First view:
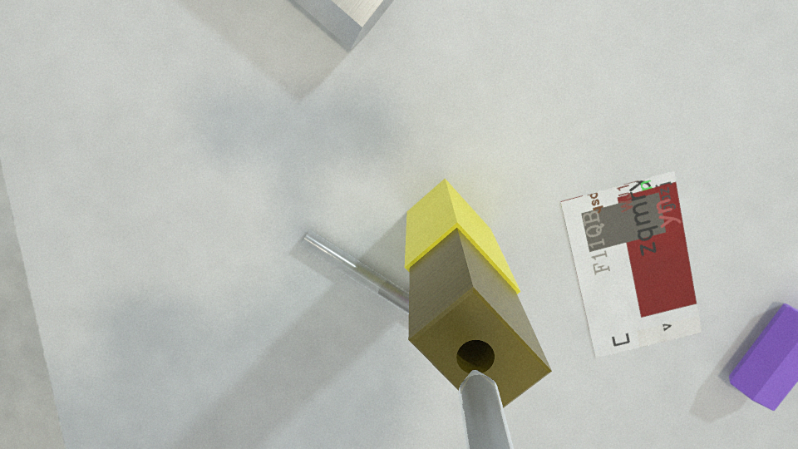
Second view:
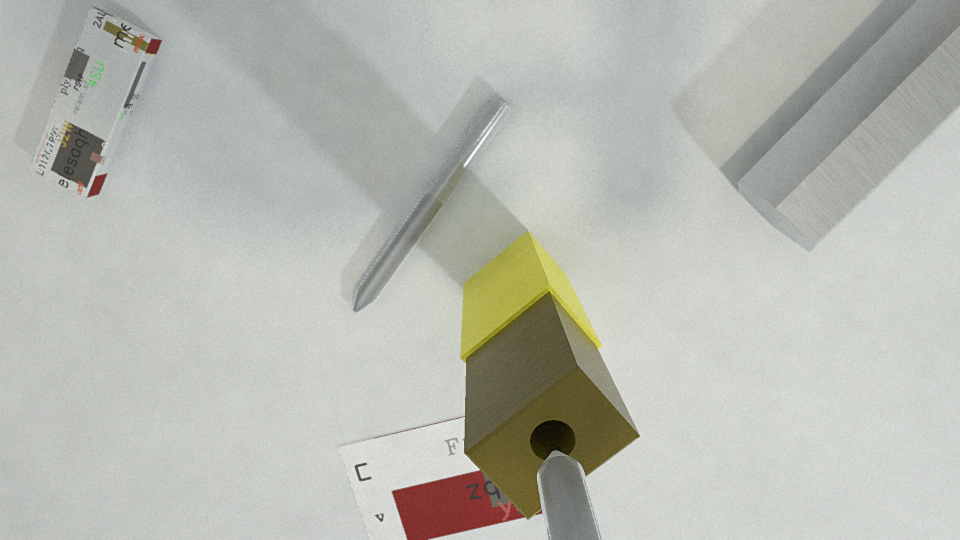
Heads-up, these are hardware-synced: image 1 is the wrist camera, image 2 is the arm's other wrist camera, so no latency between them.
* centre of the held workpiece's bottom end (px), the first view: x=474, y=374
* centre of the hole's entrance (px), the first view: x=475, y=357
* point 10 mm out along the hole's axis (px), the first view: x=479, y=377
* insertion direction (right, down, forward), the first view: [0.02, -0.26, 0.96]
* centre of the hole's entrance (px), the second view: x=552, y=440
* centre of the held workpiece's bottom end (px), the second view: x=555, y=455
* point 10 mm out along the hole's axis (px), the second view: x=558, y=465
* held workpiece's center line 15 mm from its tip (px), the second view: x=565, y=497
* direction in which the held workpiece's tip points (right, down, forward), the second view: [-0.01, -0.25, 0.97]
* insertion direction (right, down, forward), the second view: [-0.01, -0.25, 0.97]
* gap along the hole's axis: 8.0 mm
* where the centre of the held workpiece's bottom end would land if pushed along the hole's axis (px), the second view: x=551, y=436
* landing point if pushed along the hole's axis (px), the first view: x=471, y=358

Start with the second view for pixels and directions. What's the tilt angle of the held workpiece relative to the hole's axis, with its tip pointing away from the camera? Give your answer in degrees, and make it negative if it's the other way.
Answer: 0

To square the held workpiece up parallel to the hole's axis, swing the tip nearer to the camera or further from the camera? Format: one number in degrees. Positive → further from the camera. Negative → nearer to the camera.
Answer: 0

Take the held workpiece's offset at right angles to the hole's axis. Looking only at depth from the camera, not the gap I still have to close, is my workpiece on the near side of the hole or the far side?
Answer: It's on the near side.

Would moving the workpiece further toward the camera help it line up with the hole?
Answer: No

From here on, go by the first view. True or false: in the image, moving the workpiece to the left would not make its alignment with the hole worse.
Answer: False
